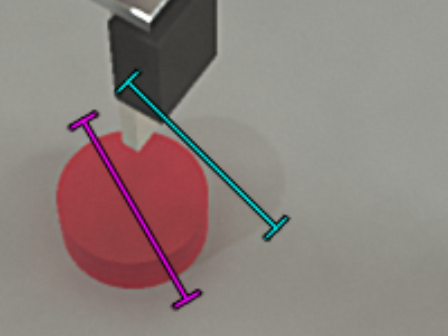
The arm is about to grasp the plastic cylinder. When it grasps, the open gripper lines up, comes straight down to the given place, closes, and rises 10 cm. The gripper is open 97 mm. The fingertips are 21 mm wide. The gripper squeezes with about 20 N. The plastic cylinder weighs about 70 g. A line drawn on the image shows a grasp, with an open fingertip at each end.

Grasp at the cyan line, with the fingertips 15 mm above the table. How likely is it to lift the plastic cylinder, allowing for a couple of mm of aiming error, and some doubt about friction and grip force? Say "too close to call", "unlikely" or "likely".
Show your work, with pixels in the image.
Open fingertips: [127, 81] and [276, 227]
Way in: clear.
The fingers overlap it by 10 mm from their tips.
They only catch its edge, so the first finger pushes it aside.
Answer: unlikely
